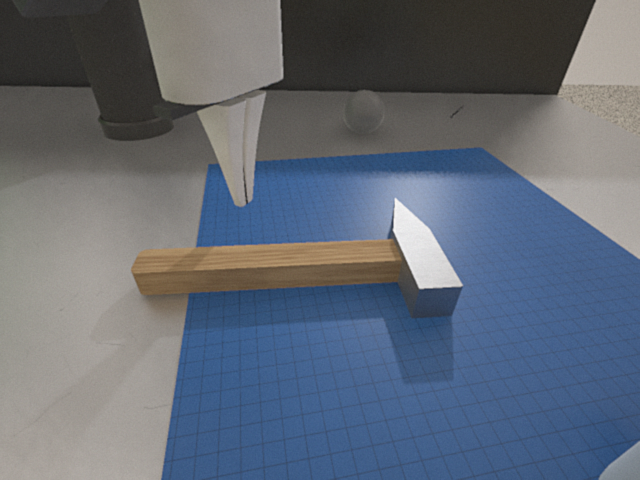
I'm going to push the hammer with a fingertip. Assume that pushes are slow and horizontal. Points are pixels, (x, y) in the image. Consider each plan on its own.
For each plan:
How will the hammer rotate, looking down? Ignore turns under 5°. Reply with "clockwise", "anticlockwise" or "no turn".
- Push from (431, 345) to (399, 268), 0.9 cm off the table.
no turn
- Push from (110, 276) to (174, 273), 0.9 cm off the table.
no turn
